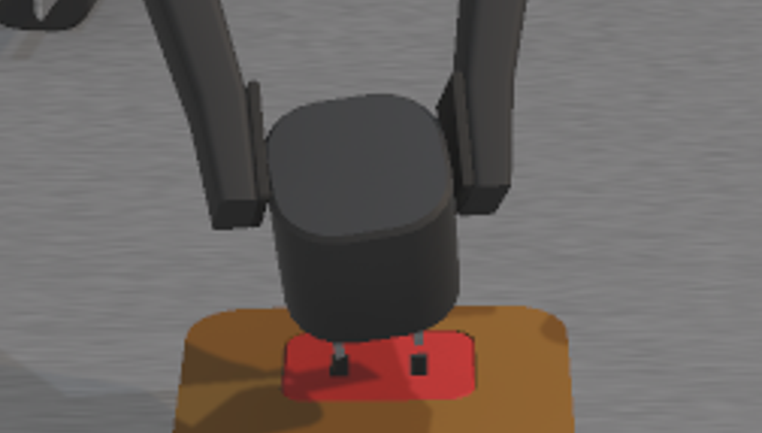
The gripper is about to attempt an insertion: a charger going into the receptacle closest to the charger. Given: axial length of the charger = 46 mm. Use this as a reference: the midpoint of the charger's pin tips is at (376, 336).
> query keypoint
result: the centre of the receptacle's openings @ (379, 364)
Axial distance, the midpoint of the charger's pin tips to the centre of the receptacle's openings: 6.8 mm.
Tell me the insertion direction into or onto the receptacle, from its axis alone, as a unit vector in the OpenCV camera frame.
[-0.03, 0.85, 0.53]

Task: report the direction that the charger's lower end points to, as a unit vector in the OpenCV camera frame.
[-0.05, 0.47, 0.88]

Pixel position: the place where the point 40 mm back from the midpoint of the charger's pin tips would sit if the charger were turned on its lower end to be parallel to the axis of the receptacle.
(367, 102)

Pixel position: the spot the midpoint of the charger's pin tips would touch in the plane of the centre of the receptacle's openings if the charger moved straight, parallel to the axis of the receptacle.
(378, 374)

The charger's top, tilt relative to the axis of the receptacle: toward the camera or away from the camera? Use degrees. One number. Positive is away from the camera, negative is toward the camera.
-29.7

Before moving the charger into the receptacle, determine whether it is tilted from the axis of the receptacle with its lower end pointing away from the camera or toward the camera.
away

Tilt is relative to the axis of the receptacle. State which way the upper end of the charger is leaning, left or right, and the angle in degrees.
Left, 2.4 degrees

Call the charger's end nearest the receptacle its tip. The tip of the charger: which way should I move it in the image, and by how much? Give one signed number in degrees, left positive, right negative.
2.4°

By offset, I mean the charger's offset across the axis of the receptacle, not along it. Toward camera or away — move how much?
3.5 mm away from the camera.

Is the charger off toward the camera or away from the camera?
toward the camera

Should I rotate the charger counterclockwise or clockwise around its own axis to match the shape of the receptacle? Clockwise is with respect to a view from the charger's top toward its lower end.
clockwise

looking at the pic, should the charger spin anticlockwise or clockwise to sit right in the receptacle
clockwise

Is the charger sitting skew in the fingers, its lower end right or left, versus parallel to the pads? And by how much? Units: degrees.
right, 6.5°

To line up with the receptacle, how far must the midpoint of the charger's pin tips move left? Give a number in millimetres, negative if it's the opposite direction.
-0.2

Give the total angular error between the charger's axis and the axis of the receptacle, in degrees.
29.8°
